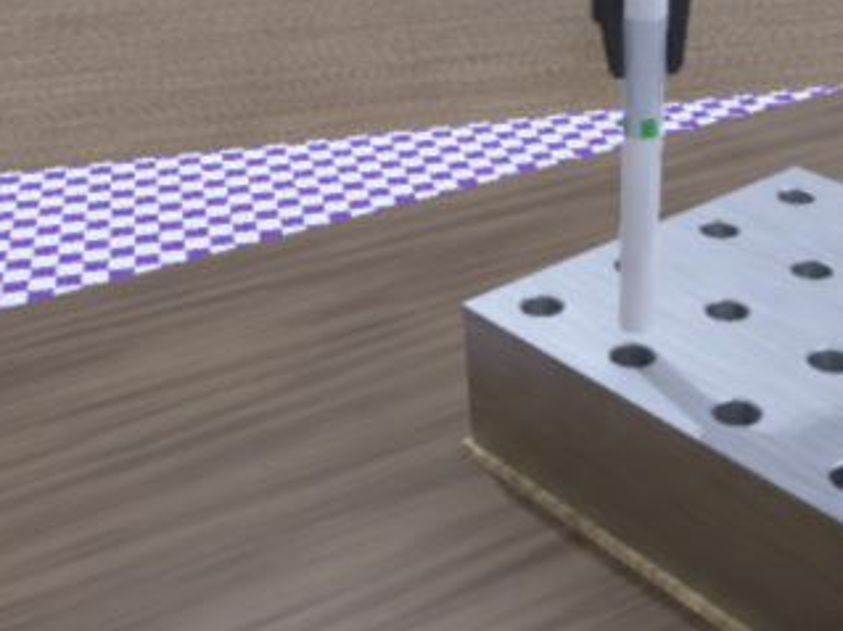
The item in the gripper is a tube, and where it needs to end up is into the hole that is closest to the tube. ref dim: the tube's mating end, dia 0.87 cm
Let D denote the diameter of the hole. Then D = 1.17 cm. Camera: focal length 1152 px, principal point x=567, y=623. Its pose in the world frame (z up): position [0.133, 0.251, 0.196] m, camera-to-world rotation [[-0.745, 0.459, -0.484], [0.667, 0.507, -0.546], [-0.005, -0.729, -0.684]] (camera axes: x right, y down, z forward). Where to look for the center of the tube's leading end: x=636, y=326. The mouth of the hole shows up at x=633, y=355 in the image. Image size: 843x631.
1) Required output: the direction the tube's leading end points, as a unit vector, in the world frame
[-0.01, 0.00, -1.00]
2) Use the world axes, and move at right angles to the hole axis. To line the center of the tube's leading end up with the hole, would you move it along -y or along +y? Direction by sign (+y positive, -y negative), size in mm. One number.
0.6
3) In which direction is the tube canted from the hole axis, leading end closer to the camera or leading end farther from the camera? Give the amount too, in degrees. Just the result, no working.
0°
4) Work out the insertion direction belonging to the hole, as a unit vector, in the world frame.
[0.00, 0.00, -1.00]
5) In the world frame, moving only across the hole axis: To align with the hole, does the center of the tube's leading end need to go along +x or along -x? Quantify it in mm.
+x, 1.2 mm
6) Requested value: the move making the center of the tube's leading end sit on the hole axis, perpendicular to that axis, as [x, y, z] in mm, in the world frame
[1.2, 0.6, 0.0]
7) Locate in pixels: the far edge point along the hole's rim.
x=633, y=343
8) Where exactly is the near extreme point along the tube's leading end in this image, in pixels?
x=635, y=334
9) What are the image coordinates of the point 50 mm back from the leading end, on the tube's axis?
x=642, y=117
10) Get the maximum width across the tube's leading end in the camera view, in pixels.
32 px
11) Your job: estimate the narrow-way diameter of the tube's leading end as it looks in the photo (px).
16 px
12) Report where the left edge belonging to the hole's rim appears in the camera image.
x=609, y=354
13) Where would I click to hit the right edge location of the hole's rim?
x=656, y=355
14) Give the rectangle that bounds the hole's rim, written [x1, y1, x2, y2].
[610, 343, 656, 367]
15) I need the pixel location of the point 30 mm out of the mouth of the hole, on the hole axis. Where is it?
x=637, y=240
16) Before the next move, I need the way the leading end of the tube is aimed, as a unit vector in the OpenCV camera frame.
[0.01, 0.73, 0.68]
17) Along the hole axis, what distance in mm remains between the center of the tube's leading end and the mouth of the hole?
7.3 mm
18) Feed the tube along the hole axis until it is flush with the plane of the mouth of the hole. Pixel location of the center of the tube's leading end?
x=635, y=352
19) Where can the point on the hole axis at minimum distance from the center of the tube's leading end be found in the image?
x=634, y=328
